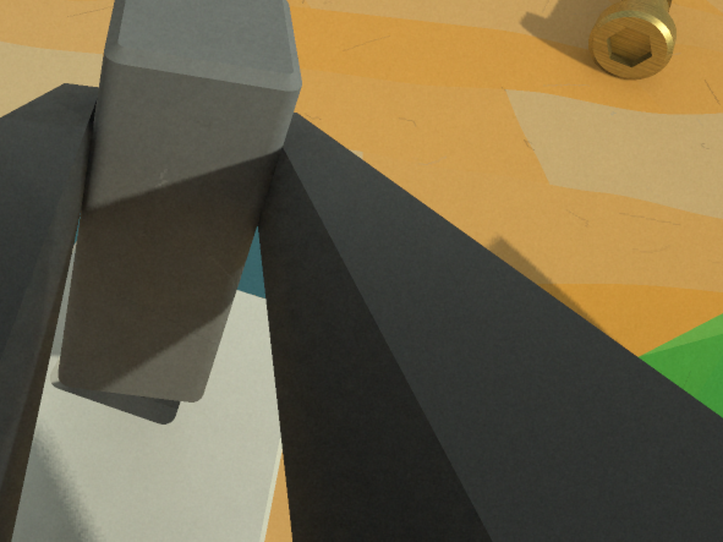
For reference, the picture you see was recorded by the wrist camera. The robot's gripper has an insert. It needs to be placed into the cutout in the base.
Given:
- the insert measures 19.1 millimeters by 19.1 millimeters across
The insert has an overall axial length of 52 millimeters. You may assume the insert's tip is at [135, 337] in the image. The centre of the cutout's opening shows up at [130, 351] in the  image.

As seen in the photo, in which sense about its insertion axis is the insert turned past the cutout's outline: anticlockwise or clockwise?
anticlockwise
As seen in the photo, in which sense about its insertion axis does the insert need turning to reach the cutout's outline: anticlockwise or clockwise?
clockwise
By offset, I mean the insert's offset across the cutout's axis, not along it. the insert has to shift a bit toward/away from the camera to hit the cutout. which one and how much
away, 6.3 mm
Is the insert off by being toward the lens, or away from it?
Toward the lens, 6.3 mm.
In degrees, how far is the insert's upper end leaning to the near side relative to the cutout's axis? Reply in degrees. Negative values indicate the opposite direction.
-1
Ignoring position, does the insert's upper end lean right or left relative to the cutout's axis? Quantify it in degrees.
right, 2°
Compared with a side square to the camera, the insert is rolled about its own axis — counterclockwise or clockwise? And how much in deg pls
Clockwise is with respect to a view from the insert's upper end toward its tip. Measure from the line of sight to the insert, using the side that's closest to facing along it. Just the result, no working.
counterclockwise, 6°
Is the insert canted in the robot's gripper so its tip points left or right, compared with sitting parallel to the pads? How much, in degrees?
left, 2°
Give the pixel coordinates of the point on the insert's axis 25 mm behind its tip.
[164, 207]
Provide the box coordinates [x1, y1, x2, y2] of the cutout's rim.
[45, 286, 206, 428]
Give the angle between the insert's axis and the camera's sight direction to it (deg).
38°
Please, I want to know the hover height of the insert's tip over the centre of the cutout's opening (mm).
11.9 mm
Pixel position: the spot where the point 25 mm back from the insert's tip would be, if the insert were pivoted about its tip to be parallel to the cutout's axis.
[156, 207]
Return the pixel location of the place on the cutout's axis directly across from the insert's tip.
[138, 301]
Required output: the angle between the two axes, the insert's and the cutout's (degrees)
2°
